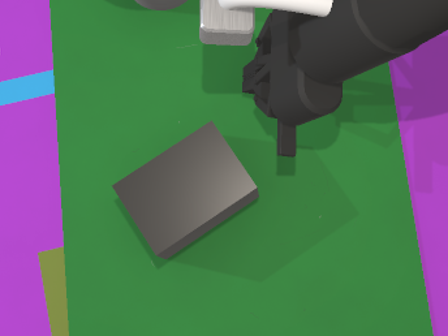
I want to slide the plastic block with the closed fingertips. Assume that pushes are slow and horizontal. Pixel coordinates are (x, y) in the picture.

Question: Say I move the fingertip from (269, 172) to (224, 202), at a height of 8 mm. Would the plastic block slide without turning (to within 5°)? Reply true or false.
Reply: false
